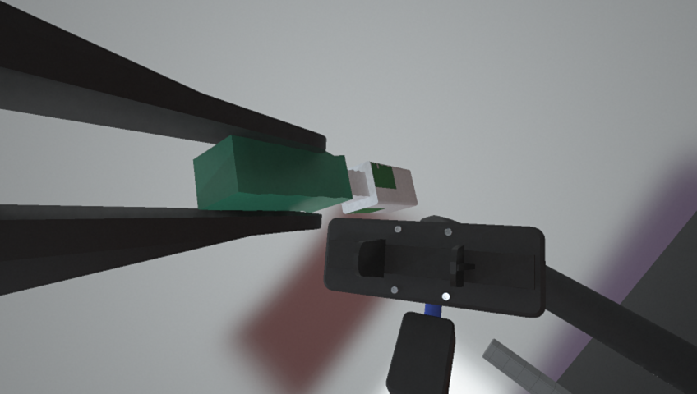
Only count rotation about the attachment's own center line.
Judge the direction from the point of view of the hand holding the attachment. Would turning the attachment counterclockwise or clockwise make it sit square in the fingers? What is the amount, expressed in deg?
Clockwise, 17.4 degrees

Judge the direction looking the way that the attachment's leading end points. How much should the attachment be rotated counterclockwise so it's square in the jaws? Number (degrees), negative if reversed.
-17.4
